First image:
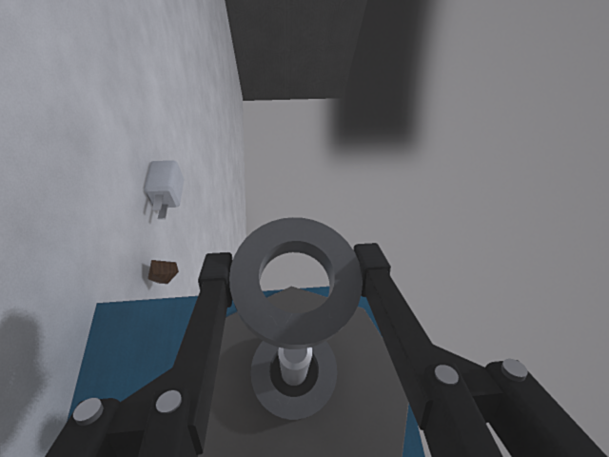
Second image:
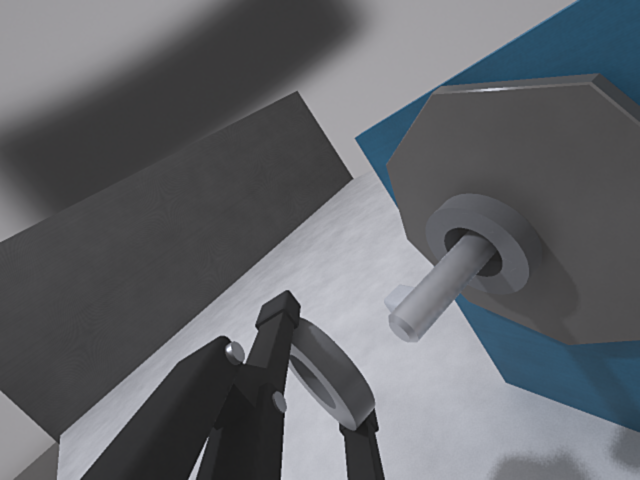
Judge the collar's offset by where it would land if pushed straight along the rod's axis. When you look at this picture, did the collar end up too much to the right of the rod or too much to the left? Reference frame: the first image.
left
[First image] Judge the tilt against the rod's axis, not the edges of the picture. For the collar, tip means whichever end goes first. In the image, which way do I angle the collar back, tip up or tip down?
Tip down
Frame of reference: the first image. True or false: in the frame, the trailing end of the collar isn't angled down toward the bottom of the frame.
False
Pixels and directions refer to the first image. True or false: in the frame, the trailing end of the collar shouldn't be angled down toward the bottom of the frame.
True
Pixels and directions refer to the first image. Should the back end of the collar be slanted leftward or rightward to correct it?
It should be slanted leftward.
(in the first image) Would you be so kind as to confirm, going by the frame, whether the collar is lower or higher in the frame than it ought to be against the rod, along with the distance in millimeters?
Higher, 18 mm
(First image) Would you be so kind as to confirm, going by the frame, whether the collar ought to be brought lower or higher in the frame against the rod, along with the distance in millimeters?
Lower, 18 mm
